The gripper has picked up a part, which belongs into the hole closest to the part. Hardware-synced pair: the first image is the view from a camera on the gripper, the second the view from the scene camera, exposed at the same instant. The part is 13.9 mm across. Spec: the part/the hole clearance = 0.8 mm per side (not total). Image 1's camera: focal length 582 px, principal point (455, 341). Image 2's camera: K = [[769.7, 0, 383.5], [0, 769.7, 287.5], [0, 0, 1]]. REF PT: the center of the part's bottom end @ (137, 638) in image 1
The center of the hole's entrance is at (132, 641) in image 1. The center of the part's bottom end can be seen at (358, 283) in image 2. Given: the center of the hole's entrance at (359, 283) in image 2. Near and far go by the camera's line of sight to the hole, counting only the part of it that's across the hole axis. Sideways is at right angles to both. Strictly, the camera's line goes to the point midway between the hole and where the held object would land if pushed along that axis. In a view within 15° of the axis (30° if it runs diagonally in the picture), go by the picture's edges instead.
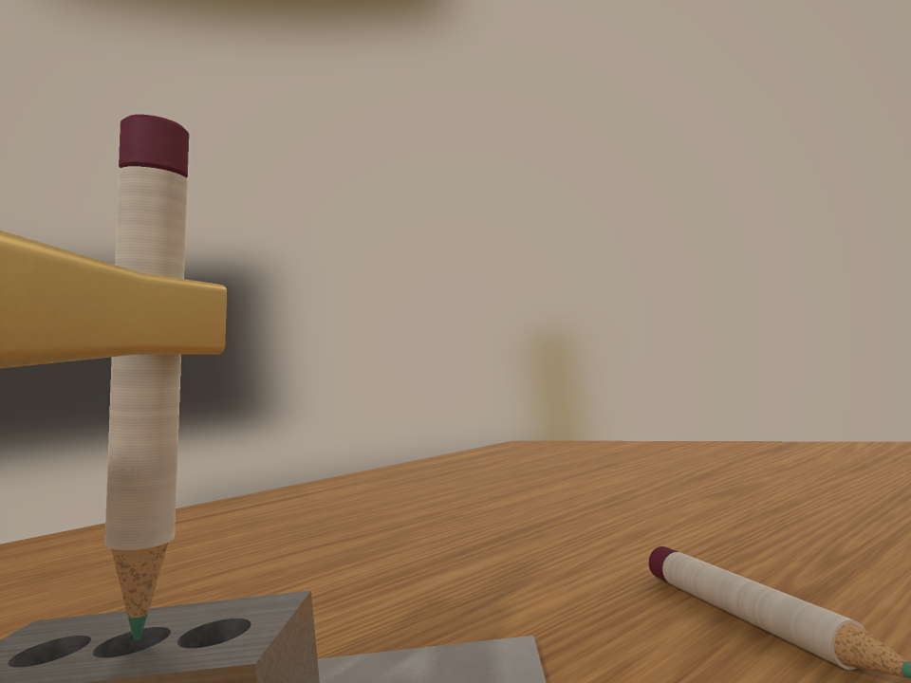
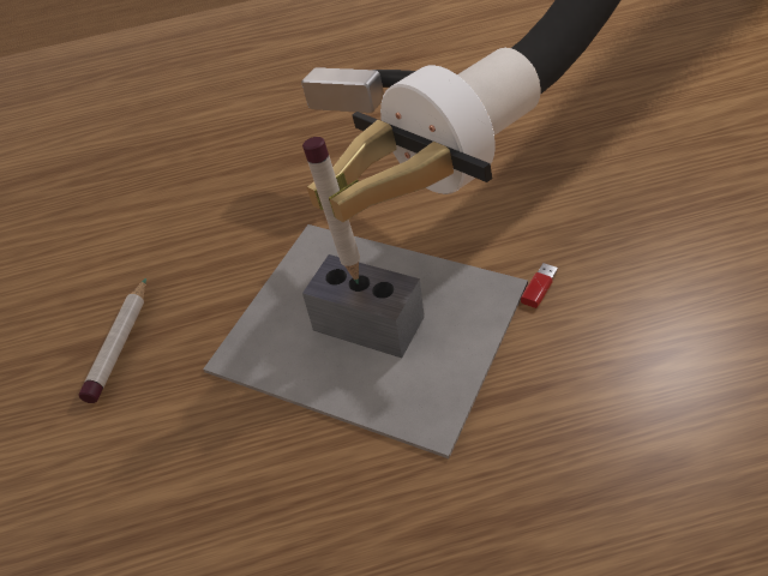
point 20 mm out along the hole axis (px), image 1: (126, 550)
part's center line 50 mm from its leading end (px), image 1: (145, 416)
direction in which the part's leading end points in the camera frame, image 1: [-0.03, 1.00, -0.01]
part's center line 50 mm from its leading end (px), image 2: (340, 227)
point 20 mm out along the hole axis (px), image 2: (355, 263)
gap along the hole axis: 0.3 mm
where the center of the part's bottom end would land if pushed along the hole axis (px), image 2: (358, 283)
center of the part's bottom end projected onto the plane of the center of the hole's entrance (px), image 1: (137, 639)
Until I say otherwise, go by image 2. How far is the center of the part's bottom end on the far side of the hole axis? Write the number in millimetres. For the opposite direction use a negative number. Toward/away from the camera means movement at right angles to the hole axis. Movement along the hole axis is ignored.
-0.2
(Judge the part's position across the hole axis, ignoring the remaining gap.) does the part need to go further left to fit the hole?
no
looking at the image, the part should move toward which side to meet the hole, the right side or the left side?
the right side
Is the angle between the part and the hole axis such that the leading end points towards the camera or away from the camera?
towards
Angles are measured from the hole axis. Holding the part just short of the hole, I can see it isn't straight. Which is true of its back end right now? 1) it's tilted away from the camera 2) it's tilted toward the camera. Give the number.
1
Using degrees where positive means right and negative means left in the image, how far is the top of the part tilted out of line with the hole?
-5°
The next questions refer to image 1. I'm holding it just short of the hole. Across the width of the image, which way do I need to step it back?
To the left.
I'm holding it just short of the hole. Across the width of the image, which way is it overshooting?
To the right.
